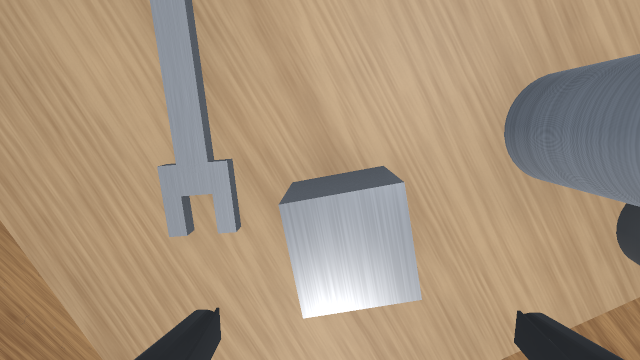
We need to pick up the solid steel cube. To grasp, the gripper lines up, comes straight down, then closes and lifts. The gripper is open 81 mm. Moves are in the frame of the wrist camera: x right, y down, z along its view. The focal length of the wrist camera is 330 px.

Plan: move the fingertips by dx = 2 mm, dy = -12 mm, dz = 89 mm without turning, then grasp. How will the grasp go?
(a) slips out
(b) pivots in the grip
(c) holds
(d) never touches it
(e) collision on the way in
c

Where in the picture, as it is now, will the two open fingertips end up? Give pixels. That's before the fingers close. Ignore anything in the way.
(272, 230) and (421, 230)
